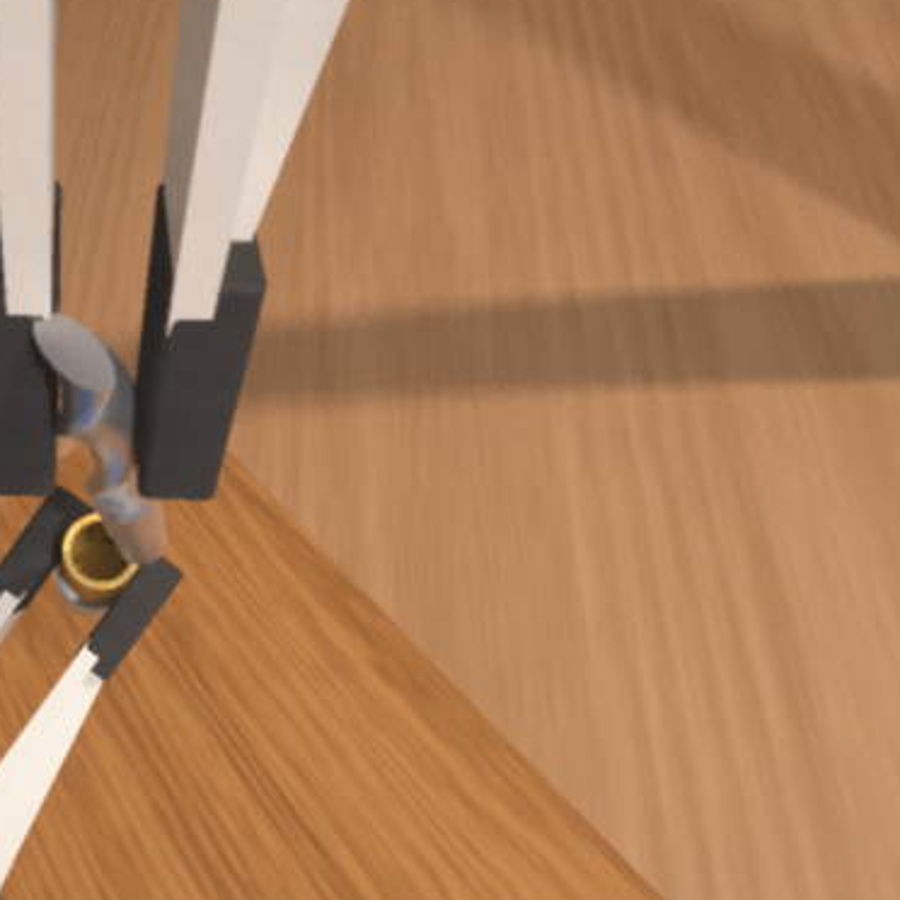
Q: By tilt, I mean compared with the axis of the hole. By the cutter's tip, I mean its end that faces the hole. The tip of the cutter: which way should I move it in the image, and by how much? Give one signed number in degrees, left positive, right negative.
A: 9.7°
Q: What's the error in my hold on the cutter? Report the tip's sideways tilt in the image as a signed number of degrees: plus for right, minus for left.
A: 9.7°
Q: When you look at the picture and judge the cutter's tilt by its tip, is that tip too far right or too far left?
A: The tip is too far right.
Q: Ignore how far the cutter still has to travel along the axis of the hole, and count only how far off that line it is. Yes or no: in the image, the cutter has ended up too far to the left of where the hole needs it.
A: No
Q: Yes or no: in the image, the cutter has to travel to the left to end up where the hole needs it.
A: Yes
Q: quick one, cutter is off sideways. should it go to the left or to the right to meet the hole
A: to the left
